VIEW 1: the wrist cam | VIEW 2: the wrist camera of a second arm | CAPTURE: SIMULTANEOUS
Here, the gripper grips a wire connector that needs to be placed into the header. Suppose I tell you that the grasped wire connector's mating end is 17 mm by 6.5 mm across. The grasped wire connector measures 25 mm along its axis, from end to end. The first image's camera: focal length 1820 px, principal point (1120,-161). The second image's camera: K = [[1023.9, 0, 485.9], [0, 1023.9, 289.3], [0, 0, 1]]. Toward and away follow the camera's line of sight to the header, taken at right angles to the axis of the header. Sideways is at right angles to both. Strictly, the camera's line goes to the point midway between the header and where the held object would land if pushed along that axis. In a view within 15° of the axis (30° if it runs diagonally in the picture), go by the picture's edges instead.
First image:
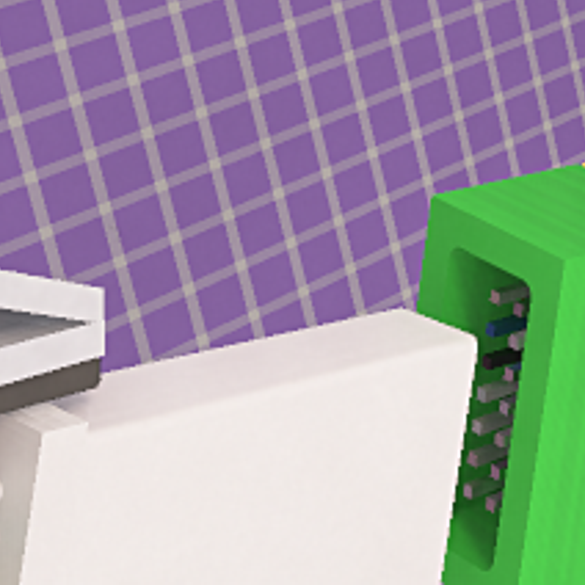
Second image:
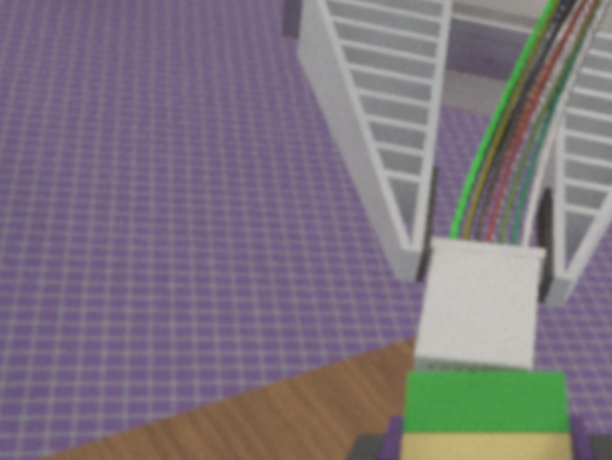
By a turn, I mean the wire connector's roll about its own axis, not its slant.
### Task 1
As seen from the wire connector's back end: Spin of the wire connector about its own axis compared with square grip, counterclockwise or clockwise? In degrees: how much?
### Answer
clockwise, 9.0°
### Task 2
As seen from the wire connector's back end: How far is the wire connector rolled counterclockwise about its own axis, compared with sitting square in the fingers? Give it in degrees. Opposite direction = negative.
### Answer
-9.0
